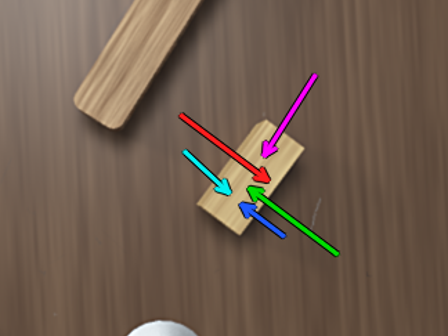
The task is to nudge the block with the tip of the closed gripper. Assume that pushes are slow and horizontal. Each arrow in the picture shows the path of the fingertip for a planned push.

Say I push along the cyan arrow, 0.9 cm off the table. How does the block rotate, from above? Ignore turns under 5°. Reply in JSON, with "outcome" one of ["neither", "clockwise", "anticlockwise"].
{"outcome": "anticlockwise"}
